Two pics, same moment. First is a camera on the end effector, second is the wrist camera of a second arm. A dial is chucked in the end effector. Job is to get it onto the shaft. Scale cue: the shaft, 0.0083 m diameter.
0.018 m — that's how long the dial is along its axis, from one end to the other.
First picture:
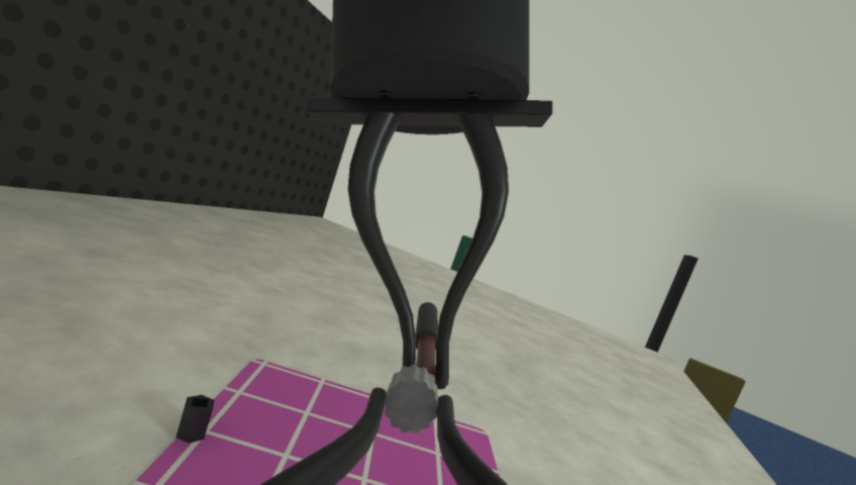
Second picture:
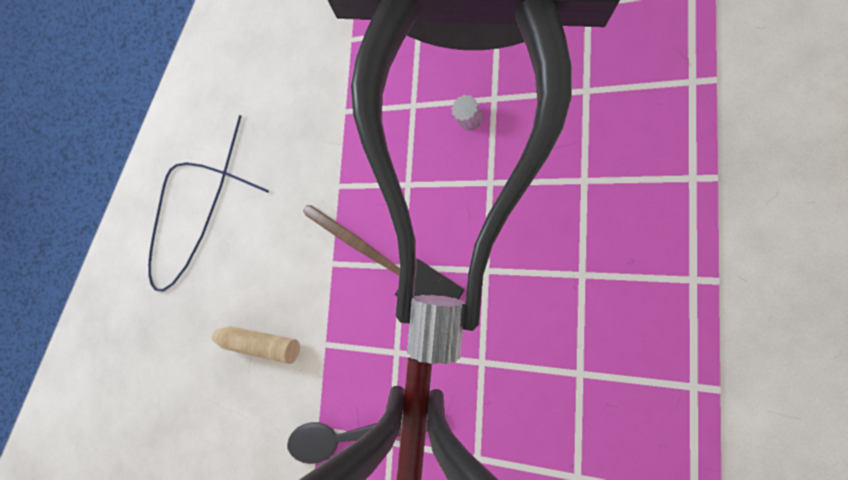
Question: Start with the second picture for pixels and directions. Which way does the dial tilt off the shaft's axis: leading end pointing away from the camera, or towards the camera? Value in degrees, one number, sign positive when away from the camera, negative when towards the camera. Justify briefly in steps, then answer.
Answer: If it were straight, the dial would be seen about 77° from end-on
It's seen about 72° from end-on
Its rear end leans 77 - 72 = 5° towards the camera, so its leading end points away from the camera
Answer: 5
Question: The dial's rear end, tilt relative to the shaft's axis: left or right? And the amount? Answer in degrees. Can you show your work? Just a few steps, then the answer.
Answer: Leading end at (433, 355)
10 mm back along its center line: (436, 325)
If it were straight, that would be at (436, 324)
The difference has a component of 0.1 px left
At about 3.05 px/mm, that's 0.1 / 3.05 = 0.0 mm
Its rear end leans asin(0.0 / 10) = 0° that way
Answer: 0°
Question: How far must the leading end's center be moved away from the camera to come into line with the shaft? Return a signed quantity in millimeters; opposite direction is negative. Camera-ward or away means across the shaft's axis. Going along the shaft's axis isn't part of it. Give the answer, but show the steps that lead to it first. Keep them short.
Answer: The second picture: leading end at (433, 355), shaft at (420, 359)
The first picture: leading end at (413, 389), shaft at (425, 385)
Let g be the gap along the axis, d the offset away from the second picture's camera, and s the offset to the right in the second picture
s ≈ 4.3 mm
In the second picture it looks 2.0 mm out along the axis: 0.97 g + 0.23 d = 2.0
In the first picture it looks 1.3 mm out along the axis: 0.36 g + 0.93 d = 1.3
Solving: g = 1.9 mm, d = 0.7 mm
Answer: -0.7
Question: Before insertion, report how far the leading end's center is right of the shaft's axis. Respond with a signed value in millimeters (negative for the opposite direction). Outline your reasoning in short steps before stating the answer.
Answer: Leading end at (433, 355), shaft at (420, 359)
Gap along the axis ≈ 1.9 mm
Pushed straight on, it lands at (433, 360)
Its miss has a component of 13.0 px right
Scale that way ≈ 3.05 px/mm
Offset = 13.0 / 3.05 = 4.3 mm
Answer: 4.3
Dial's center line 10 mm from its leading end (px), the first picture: (412, 397)
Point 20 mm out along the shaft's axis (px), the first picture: (424, 409)
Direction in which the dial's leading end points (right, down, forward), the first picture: [0.01, 0.03, 1.00]
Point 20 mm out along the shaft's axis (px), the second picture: (425, 298)
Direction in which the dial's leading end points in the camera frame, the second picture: [-0.09, 0.99, 0.06]
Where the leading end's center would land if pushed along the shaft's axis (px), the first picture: (413, 387)
